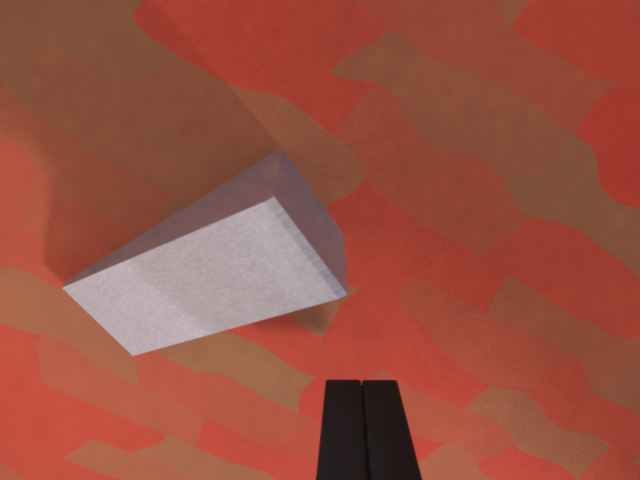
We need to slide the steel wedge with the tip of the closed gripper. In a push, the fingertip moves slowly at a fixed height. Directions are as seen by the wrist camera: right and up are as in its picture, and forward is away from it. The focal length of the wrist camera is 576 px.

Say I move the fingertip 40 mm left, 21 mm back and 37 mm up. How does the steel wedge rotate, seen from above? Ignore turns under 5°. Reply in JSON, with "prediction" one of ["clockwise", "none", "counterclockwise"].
{"prediction": "clockwise"}

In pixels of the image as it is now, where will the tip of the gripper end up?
[175, 252]

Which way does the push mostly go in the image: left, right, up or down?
left

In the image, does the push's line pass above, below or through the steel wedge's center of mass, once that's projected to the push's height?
Below it

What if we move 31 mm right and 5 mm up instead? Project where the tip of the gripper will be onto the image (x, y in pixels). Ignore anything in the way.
[486, 382]
